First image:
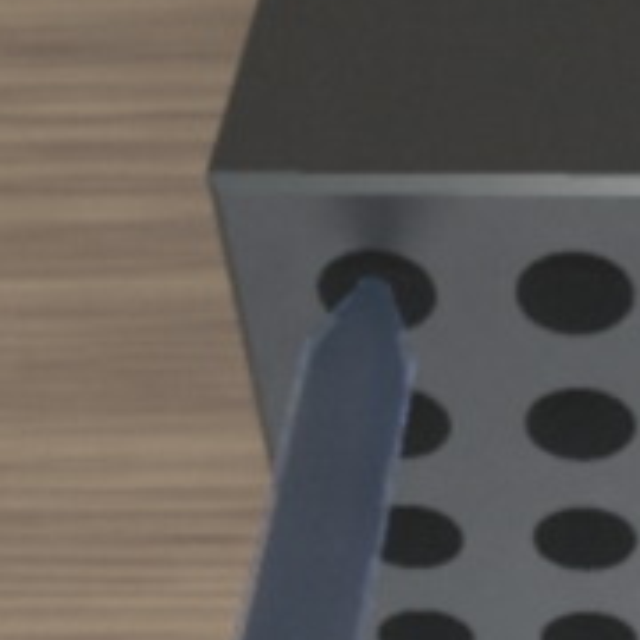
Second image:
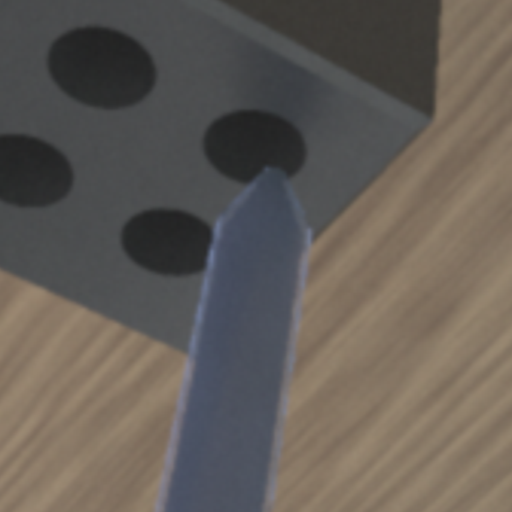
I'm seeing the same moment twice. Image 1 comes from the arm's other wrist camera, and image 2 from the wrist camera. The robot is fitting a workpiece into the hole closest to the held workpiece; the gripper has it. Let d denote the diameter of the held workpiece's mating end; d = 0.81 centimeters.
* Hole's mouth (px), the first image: (377, 292)
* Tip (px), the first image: (375, 285)
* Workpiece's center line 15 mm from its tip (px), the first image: (341, 442)
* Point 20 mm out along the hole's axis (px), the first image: (340, 500)
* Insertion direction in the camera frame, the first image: [0.02, -0.65, 0.76]
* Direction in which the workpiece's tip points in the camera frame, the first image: [0.05, -0.66, 0.75]
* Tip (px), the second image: (274, 175)
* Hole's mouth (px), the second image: (254, 148)
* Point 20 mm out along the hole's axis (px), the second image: (221, 321)
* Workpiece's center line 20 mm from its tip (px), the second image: (243, 346)
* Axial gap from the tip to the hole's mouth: 1.7 mm
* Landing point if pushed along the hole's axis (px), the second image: (276, 162)
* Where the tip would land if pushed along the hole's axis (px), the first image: (377, 270)
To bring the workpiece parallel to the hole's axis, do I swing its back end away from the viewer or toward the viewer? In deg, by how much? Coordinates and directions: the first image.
1 deg toward
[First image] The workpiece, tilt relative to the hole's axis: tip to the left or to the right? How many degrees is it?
1 deg right
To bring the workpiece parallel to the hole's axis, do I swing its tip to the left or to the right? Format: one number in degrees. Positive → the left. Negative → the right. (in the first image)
1
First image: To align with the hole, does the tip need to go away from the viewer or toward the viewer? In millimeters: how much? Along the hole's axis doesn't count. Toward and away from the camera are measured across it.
2.4 mm away
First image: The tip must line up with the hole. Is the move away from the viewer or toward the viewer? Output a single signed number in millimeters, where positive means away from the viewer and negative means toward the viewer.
2.4
